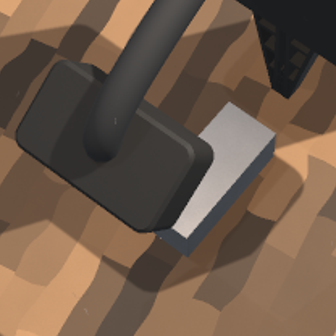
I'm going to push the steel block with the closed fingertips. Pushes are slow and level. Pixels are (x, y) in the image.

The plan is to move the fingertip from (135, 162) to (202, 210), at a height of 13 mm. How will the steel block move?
It slides, and turns counterclockwise by about 40° (seen from above).
